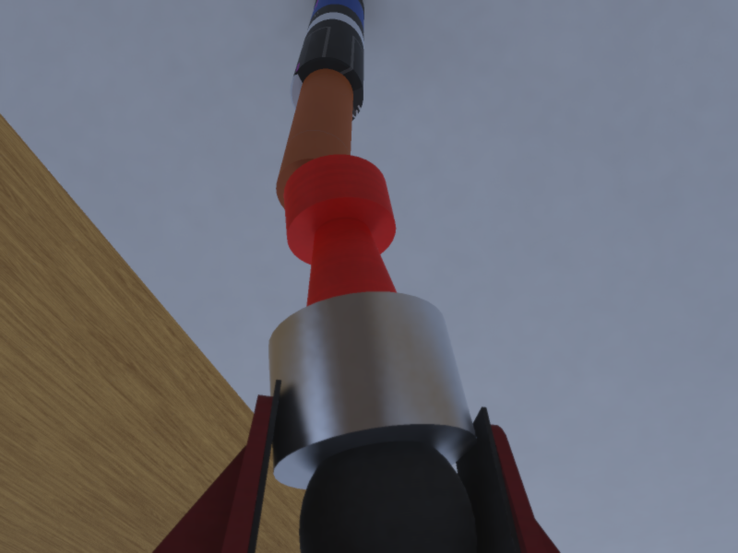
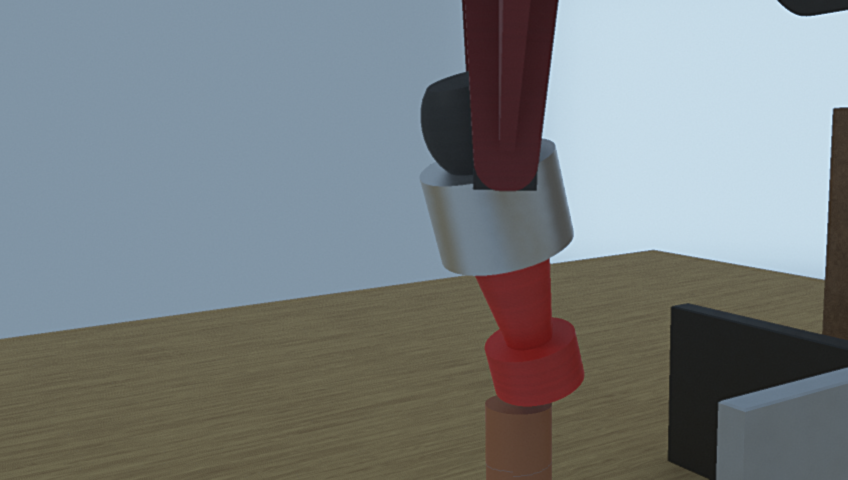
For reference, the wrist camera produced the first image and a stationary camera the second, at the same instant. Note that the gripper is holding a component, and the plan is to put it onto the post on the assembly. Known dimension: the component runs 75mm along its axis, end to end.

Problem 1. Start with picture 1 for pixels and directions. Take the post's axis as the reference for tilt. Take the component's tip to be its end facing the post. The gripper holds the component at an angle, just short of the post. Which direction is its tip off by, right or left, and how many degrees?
Left, 10.3 degrees
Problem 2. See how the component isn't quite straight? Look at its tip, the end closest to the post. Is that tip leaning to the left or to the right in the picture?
Left
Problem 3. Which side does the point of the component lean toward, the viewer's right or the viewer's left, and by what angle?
The viewer's left, 10.3°
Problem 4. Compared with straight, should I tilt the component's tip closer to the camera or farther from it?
Farther from the camera.
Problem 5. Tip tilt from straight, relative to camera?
13.6° toward the camera.
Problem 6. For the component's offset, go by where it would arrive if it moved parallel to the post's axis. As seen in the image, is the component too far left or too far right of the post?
Too far right
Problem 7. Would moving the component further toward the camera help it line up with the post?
No
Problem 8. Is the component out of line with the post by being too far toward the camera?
Yes
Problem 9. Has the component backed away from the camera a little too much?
No
